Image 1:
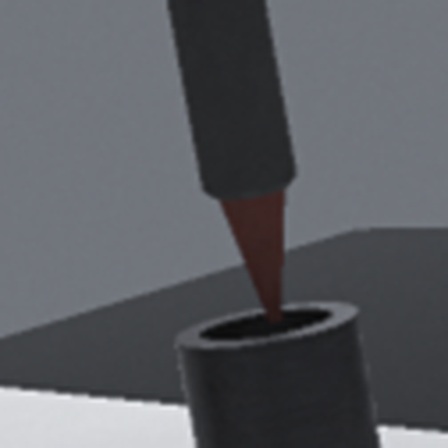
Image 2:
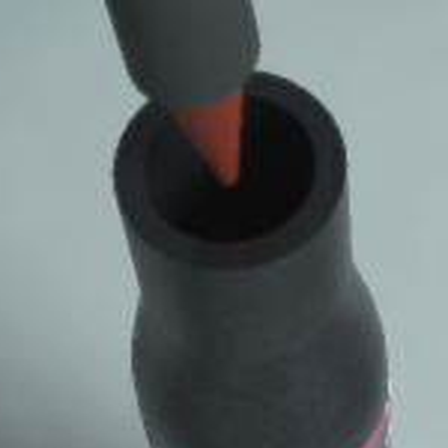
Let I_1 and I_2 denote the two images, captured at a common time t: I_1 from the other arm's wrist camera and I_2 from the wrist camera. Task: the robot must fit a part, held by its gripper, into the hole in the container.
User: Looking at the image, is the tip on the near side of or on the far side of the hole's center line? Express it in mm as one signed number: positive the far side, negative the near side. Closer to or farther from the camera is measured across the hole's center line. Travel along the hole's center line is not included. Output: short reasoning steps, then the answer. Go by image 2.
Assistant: Image 2: tip at (227, 177), hole at (229, 167)
Image 1: tip at (275, 320), hole at (265, 324)
Let g be the gap along the axis, d the offset away from image 2's camera, and s the offset to the right in image 2
s ≈ -0.3 mm
In image 2 it looks -0.8 mm out along the axis: 0.57 g + 0.82 d = -0.8
In image 1 it looks 0.3 mm out along the axis: 0.98 g - 0.1 d + 0.15 s = 0.3
Solving: g = 0.2 mm, d = -1.1 mm
=> -1.1

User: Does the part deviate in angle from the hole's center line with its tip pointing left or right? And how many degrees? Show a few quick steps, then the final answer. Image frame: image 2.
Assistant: Tip at (227, 177)
10 mm back along its center line: (206, 102)
If it were straight, that would be at (216, 105)
The difference has a component of 8.9 px left
At about 12.2 px/mm, that's 8.9 / 12.2 = 0.7 mm
Its rear end leans asin(0.7 / 10) = 4° that way, so its tip points right
=> right, 4 degrees
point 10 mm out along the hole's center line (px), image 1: (249, 236)
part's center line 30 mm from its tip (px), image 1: (227, 59)
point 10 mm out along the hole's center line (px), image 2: (218, 95)
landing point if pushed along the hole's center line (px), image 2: (227, 178)
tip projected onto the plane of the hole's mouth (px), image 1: (275, 322)

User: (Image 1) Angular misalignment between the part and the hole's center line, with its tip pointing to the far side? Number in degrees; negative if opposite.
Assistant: 5

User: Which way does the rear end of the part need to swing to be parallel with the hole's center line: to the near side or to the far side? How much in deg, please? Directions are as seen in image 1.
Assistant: far side, 5 degrees
